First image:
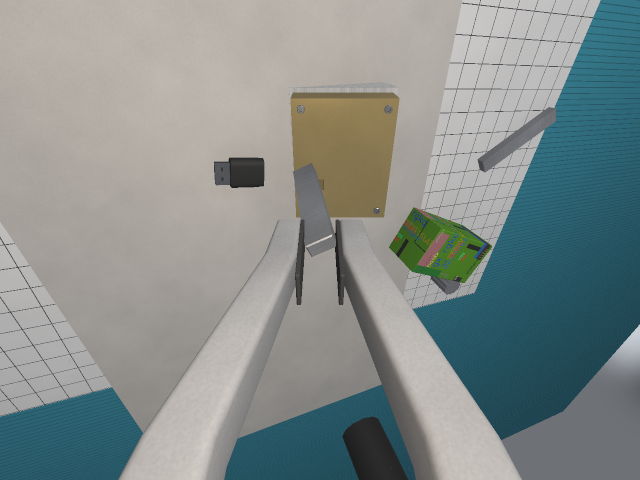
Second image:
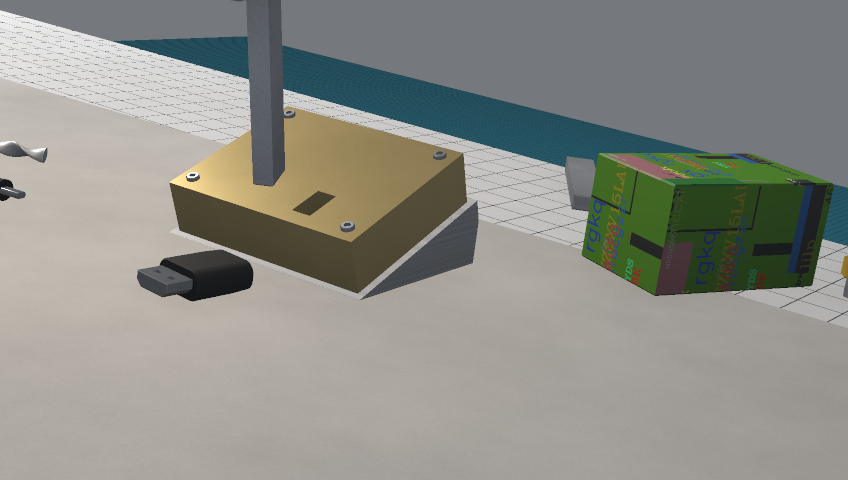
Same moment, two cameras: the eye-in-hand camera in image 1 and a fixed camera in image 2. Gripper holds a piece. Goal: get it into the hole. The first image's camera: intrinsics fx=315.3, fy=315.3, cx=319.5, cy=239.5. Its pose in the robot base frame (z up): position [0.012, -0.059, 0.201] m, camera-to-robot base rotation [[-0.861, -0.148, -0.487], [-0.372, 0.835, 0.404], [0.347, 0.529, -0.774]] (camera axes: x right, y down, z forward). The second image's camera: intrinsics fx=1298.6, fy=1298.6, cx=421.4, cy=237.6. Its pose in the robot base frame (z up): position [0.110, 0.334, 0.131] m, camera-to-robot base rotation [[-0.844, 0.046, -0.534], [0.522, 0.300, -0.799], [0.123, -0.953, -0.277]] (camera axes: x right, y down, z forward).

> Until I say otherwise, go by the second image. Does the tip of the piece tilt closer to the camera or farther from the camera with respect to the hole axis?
closer
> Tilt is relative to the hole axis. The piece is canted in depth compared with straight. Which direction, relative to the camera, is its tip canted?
Toward the camera
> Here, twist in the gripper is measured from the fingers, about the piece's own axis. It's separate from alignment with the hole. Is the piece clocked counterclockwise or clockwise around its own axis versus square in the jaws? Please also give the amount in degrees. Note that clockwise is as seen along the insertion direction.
24° counterclockwise
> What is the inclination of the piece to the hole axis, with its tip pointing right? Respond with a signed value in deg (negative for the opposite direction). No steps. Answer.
-7
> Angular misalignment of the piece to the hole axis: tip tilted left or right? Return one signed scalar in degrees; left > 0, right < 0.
7
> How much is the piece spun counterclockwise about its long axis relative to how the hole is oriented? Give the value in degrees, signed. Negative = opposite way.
24
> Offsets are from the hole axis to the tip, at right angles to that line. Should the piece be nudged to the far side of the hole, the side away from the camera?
No
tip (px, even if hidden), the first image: [304, 171]
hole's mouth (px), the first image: [313, 184]
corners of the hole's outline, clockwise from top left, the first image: [303, 179], [323, 179], [323, 190], [303, 190]
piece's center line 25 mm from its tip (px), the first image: [309, 191]
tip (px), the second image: [269, 178]
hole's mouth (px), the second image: [314, 203]
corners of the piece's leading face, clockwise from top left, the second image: [266, 170], [283, 171], [272, 186], [255, 184]
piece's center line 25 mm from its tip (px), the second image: [267, 102]
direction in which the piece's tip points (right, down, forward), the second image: [-0.03, 0.89, 0.46]
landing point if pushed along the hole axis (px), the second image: [273, 201]
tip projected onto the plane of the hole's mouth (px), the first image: [305, 166]
